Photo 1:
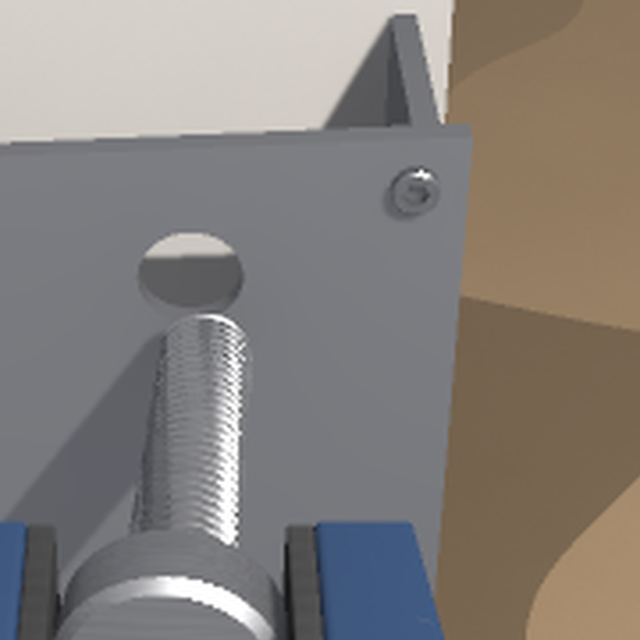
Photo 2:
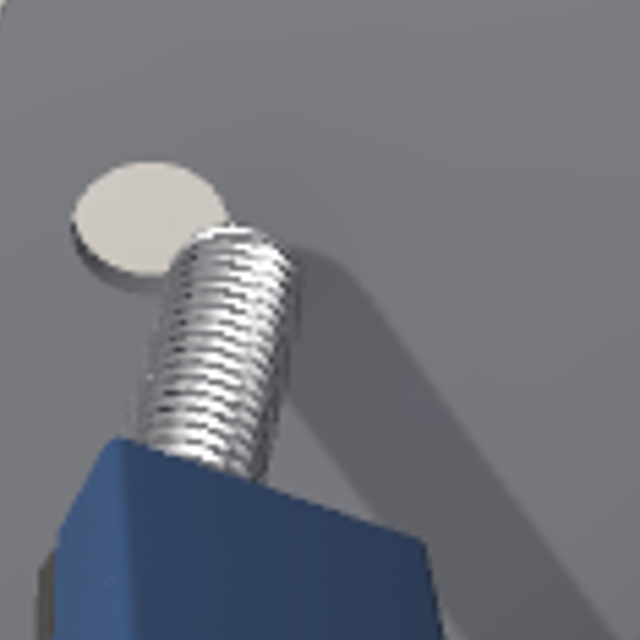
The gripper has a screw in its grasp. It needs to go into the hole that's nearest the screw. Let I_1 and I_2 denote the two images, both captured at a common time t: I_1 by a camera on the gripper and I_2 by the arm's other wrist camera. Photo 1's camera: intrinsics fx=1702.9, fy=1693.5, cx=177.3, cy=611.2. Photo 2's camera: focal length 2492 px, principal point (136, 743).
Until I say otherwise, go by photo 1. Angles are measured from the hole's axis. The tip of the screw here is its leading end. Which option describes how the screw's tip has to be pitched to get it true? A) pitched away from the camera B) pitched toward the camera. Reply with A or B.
B
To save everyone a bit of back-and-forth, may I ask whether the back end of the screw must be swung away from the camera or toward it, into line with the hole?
Away
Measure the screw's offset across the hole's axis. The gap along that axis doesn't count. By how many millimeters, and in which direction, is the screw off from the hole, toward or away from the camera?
6 mm away from the camera
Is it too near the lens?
No
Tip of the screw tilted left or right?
Right
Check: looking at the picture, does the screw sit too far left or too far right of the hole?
Too far right
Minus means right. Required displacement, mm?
2 mm
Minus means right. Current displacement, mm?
-2 mm
